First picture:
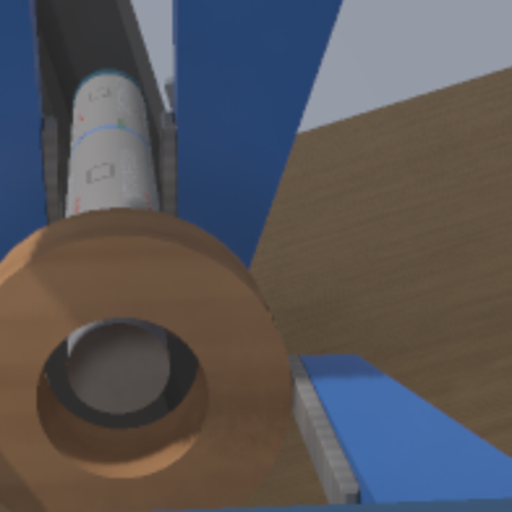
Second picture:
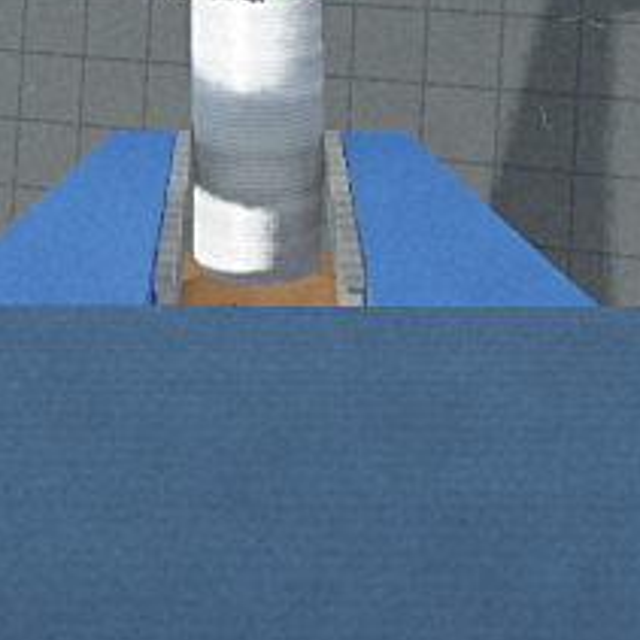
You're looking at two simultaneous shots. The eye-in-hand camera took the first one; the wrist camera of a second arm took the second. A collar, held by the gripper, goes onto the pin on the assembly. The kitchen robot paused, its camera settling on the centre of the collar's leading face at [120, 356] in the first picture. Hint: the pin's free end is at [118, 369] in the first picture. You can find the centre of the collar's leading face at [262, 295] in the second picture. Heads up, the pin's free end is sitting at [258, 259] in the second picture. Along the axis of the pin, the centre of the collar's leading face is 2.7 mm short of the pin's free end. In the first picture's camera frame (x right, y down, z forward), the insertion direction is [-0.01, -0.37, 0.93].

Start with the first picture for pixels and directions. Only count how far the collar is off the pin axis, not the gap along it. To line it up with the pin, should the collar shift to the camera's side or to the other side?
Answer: the other side

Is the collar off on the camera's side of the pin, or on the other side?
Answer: the camera's side

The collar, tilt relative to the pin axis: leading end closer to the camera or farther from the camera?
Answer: farther

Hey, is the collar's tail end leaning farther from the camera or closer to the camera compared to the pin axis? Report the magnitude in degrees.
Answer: 7 deg closer

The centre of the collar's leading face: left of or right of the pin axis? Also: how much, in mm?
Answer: 0 mm

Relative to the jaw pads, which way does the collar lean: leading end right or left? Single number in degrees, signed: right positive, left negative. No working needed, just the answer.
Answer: 0
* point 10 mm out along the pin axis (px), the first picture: [119, 407]
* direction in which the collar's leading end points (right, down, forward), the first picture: [0.00, -0.25, 0.97]
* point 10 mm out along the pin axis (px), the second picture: [259, 343]
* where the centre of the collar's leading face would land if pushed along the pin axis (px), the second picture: [262, 271]
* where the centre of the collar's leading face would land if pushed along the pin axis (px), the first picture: [120, 347]

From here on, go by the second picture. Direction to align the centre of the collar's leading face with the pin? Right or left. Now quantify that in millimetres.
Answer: 0 mm
